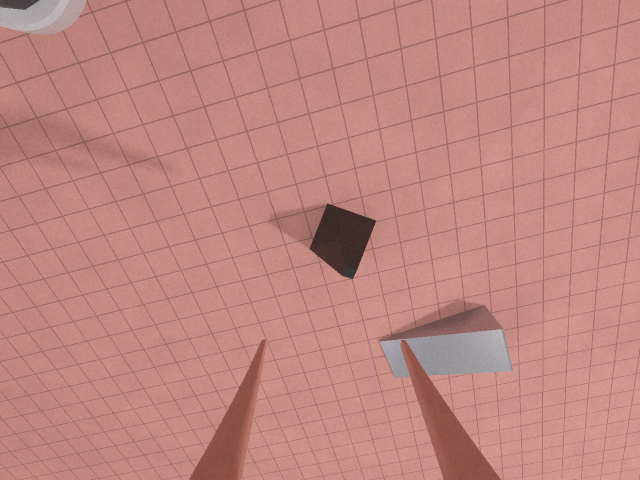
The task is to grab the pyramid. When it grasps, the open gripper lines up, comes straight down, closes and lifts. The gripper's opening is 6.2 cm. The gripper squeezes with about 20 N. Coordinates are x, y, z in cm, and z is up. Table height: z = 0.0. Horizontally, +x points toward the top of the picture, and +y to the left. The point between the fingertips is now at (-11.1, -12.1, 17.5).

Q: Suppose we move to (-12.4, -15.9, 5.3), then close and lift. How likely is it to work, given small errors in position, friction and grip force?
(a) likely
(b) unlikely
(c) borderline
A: c

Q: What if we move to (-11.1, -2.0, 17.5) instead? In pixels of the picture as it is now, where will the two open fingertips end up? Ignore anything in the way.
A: (43, 344) and (180, 345)

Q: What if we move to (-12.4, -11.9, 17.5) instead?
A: (264, 365) and (394, 365)

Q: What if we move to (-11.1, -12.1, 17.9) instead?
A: (264, 349) and (403, 349)

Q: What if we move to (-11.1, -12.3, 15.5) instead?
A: (275, 315) and (395, 316)
